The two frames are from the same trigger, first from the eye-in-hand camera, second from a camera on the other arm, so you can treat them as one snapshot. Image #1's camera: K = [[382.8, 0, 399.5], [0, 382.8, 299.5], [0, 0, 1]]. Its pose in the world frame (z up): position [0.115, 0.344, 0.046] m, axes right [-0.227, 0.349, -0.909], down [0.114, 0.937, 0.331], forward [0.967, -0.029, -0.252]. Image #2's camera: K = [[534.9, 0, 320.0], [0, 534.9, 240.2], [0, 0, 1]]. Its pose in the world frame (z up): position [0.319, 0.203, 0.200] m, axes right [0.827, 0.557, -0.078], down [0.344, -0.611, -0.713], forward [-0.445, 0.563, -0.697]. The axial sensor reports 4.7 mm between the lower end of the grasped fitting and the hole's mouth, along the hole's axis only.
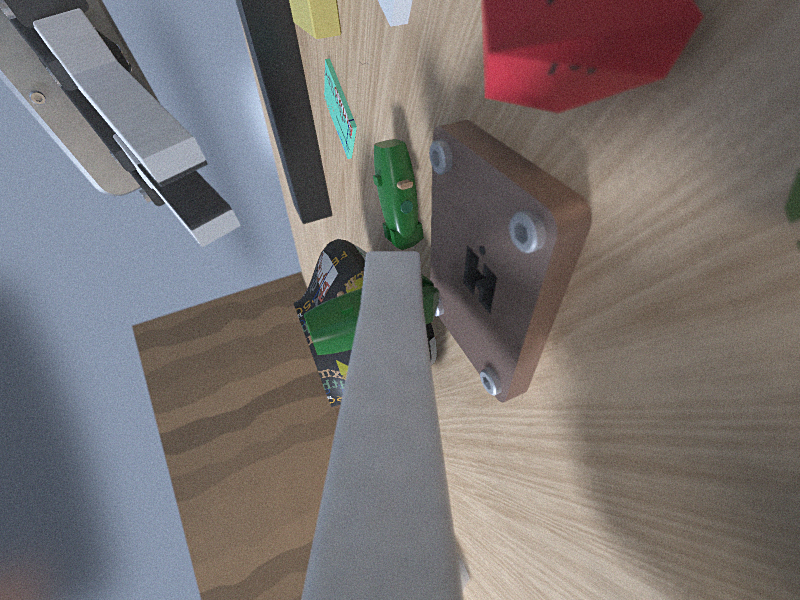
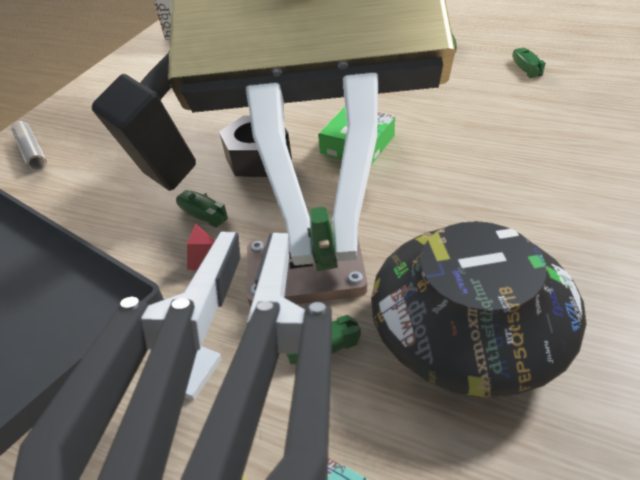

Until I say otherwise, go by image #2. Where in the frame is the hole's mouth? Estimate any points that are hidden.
[300, 259]

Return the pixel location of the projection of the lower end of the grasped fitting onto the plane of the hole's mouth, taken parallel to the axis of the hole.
[327, 272]

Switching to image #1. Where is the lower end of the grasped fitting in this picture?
[435, 292]

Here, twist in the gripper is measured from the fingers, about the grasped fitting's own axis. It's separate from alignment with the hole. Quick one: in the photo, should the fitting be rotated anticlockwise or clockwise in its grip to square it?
It should be rotated clockwise in its grip.

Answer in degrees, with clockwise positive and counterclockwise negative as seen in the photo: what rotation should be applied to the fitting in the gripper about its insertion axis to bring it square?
+6°

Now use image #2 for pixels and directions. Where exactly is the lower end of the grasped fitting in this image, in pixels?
[326, 266]

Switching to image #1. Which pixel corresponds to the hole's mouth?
[478, 280]

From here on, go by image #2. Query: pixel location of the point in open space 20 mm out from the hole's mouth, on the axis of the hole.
[296, 230]

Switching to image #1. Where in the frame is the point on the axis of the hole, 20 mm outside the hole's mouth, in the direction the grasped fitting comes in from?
[398, 309]

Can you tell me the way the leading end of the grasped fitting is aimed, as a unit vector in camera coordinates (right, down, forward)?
[0.91, -0.31, 0.26]

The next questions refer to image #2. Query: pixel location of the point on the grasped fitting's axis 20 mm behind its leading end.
[322, 237]

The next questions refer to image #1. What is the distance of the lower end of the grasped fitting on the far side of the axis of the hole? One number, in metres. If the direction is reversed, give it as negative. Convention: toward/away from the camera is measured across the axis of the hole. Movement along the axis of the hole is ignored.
+0.0167

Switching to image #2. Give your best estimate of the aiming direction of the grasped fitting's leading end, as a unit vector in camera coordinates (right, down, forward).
[0.10, 0.70, 0.71]

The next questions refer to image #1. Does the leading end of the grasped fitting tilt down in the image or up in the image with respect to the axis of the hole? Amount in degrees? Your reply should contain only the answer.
1° down

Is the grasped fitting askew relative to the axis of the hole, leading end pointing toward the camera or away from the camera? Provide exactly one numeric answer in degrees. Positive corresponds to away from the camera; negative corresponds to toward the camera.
+1

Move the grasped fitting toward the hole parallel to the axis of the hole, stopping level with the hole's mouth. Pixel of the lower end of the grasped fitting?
[450, 286]

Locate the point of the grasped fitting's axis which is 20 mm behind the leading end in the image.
[364, 315]

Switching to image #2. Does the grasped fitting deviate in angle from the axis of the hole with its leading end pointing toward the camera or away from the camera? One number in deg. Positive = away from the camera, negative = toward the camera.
+1
